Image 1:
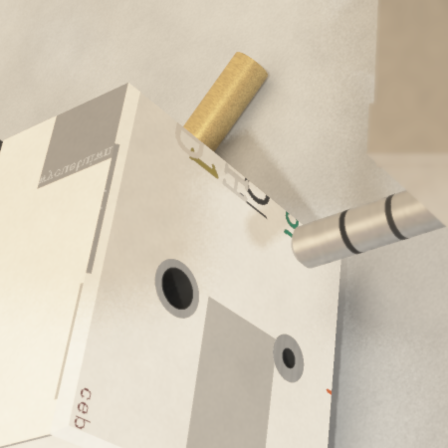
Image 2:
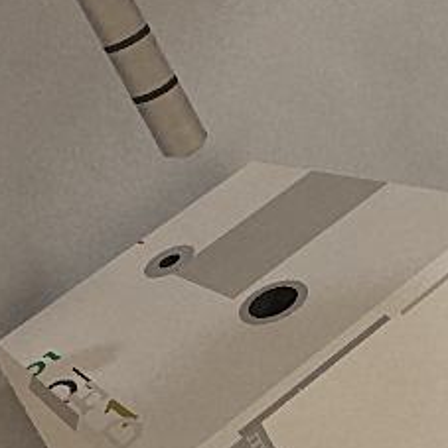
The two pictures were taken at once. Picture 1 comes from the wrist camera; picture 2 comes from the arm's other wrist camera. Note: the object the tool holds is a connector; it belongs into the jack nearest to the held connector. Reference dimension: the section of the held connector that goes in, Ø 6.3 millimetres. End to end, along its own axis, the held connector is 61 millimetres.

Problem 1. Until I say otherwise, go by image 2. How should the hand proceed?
It's lined up and straight, so push it straight in.
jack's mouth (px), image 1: (177, 288)
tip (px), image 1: (300, 248)
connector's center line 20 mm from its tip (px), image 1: (419, 210)
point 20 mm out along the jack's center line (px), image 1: (279, 255)
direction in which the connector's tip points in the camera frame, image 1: [-0.87, 0.23, 0.44]
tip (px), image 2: (188, 150)
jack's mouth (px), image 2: (273, 302)
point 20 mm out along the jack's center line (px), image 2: (202, 174)
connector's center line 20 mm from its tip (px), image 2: (115, 17)
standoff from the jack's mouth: 24 mm
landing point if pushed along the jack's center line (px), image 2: (272, 302)
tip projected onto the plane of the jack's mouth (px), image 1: (177, 288)
